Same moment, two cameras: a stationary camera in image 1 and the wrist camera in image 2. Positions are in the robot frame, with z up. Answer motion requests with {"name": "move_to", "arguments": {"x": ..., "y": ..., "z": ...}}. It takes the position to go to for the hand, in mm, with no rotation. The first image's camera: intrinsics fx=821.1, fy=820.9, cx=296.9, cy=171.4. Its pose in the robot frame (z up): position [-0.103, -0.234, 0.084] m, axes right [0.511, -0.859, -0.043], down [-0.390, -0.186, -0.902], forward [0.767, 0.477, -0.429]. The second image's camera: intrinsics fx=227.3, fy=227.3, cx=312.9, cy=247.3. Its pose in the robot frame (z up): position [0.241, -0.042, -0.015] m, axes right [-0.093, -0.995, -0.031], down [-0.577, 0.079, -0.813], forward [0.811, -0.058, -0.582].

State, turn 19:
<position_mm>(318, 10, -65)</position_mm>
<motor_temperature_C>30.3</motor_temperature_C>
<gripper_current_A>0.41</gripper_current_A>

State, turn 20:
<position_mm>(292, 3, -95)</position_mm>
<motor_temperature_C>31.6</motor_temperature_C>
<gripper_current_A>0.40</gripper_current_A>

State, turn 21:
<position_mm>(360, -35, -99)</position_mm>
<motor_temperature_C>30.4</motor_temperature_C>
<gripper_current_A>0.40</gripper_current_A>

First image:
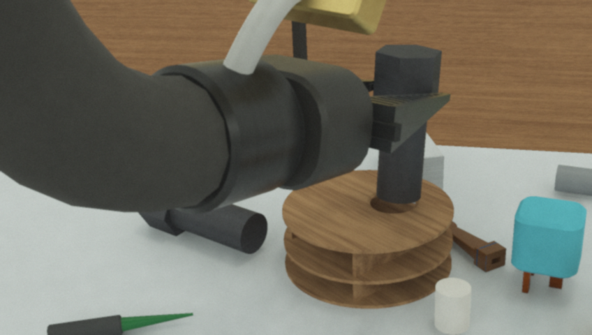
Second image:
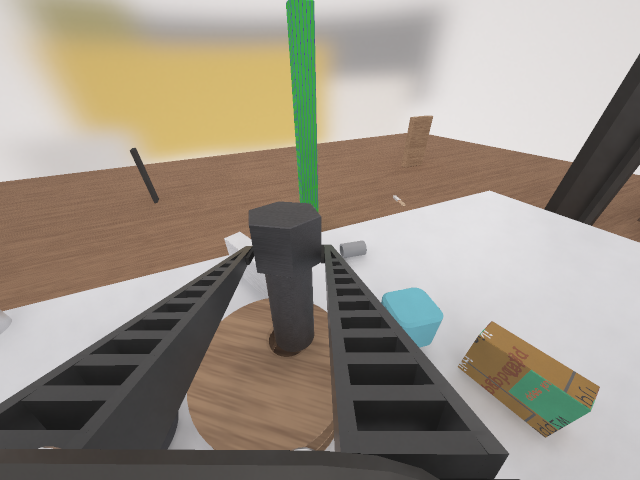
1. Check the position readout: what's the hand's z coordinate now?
-99 mm
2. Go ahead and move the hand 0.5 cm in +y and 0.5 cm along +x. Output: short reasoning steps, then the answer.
Now at (360, -35, -99)
Move by (5, 5, 0)
x: 360 + 5 = 365
y: -35 + 5 = -30
z: -99 + 0 = -99
Answer: {"name": "move_to", "arguments": {"x": 365, "y": -30, "z": -99}}
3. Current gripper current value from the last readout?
0.40 A
